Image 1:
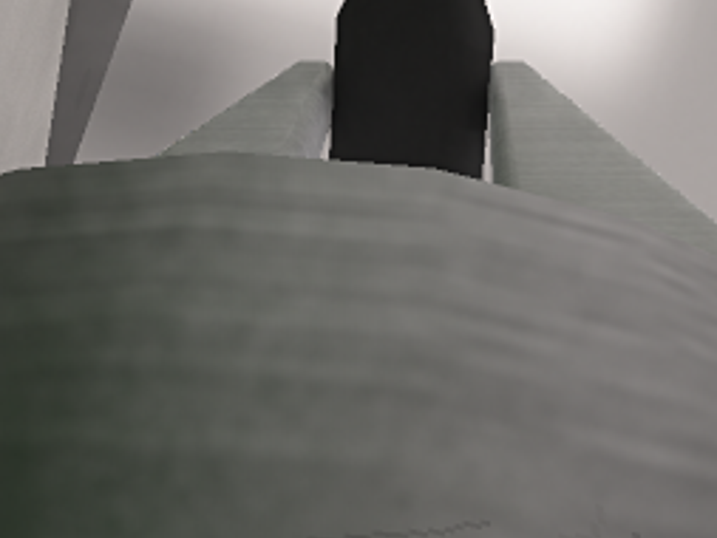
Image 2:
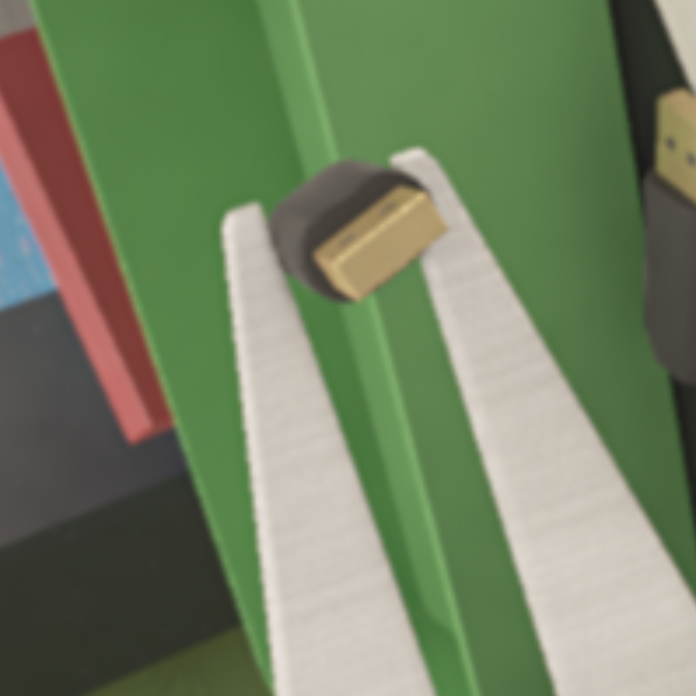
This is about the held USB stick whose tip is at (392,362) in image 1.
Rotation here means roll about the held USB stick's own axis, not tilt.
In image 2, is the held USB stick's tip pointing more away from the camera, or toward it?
toward

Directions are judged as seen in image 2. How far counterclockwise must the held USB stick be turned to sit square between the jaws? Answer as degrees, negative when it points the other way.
-18

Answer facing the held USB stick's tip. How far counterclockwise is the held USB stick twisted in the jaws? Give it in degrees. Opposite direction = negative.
18

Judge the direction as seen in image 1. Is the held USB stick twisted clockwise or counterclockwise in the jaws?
clockwise

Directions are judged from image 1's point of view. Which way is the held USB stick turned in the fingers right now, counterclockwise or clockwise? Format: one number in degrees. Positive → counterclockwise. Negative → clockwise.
-18
